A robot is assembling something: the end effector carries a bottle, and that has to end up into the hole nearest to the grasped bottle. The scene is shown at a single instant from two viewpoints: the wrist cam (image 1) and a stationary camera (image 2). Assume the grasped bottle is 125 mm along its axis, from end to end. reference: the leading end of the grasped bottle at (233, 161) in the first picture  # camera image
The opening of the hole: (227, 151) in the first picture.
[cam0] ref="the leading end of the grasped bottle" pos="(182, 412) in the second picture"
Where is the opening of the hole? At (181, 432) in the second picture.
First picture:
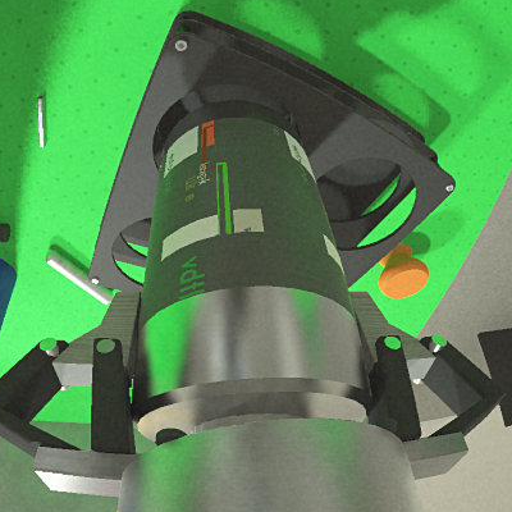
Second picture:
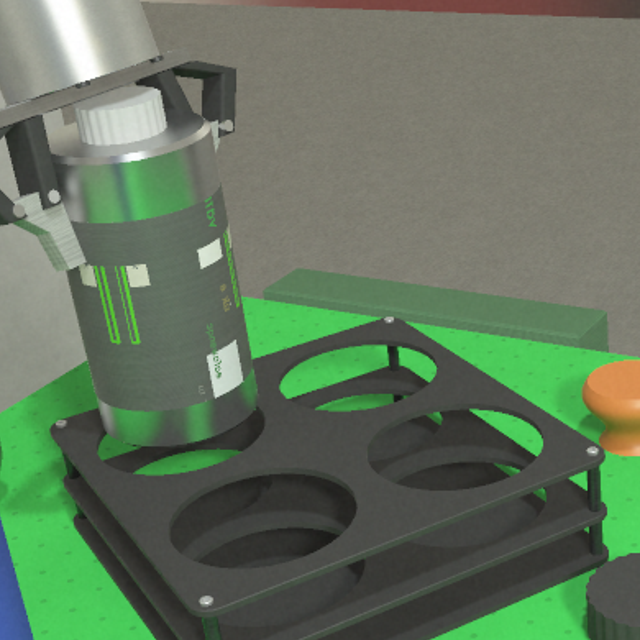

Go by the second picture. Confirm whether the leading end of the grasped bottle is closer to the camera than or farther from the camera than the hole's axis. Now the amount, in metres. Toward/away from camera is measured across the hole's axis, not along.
Farther, 0.0015 m

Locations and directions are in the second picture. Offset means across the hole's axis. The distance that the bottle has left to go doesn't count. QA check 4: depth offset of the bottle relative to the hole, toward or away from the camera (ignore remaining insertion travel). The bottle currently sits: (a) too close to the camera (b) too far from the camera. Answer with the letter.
b
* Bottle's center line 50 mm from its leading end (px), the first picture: (240, 245)
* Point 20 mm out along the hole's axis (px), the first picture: (229, 178)
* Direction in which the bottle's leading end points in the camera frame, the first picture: [0.00, -0.81, 0.58]
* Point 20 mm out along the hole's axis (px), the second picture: (172, 387)
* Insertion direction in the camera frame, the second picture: [0.08, 0.87, 0.49]
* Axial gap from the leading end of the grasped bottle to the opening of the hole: 0.0075 m
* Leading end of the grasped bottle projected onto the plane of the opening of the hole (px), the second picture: (185, 429)
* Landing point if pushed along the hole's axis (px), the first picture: (232, 151)
